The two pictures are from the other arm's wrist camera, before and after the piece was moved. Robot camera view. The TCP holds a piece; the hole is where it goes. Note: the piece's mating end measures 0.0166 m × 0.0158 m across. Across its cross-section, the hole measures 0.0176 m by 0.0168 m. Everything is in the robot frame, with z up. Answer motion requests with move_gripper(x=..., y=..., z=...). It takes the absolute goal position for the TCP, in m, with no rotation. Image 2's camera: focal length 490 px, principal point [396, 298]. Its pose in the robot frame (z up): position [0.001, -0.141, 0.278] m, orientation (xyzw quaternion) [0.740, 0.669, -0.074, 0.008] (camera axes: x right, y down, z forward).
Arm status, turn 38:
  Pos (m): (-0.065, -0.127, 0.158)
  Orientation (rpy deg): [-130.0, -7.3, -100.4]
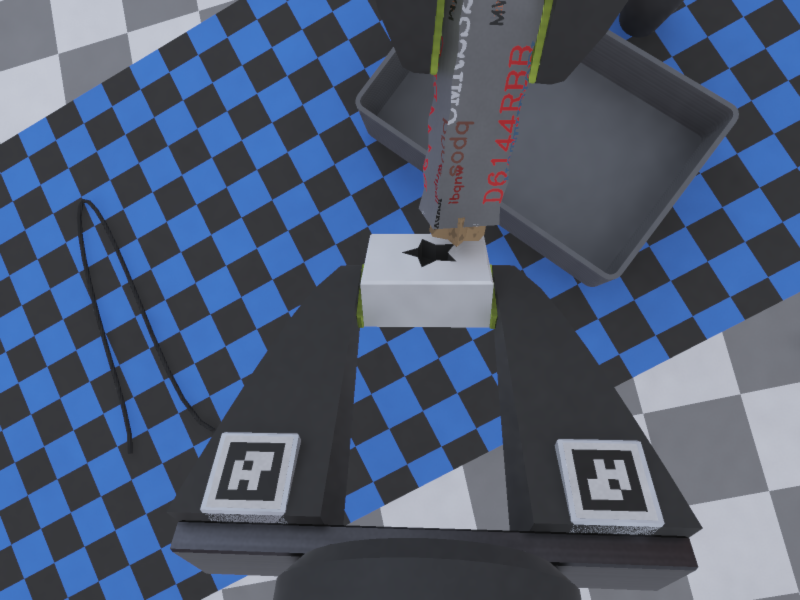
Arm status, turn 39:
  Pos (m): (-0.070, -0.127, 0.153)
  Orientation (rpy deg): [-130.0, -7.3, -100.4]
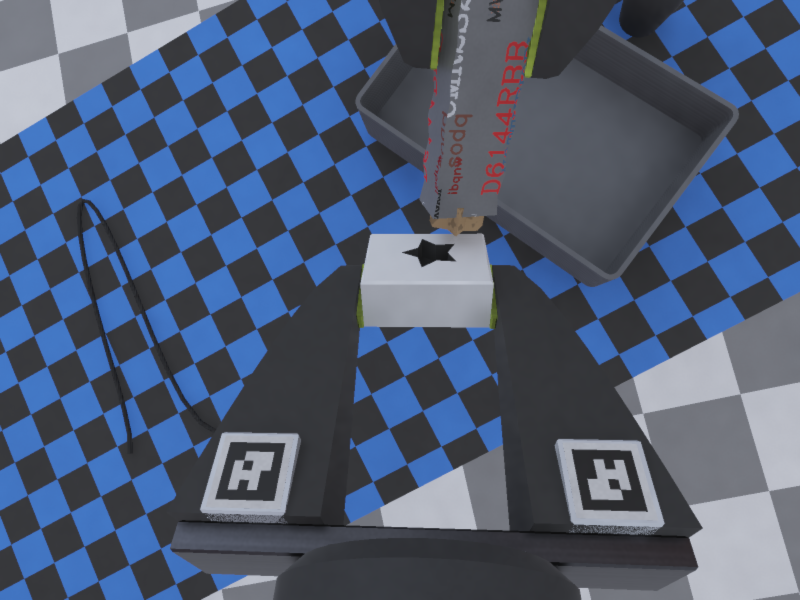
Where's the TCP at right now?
(-0.070, -0.127, 0.153)
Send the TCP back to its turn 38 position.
move_gripper(x=-0.065, y=-0.127, z=0.158)
